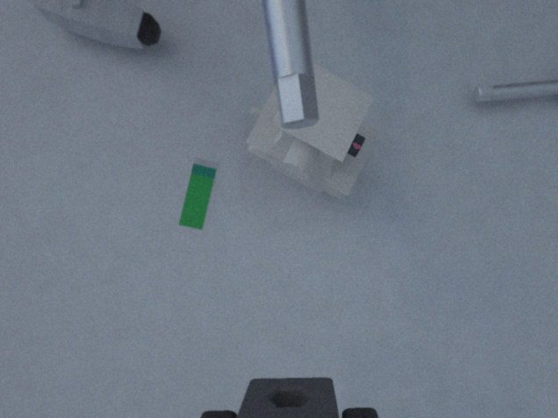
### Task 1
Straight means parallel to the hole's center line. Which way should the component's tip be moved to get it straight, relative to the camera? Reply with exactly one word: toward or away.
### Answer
toward

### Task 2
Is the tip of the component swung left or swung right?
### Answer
It's swung right.

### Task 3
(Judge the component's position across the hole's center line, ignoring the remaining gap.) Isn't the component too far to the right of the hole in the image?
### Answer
Yes

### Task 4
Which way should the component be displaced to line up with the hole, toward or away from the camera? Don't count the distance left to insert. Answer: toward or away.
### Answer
toward

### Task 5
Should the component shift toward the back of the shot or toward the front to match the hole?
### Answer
Toward the front

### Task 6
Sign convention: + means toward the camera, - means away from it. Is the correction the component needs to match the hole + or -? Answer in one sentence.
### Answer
The correction is +.
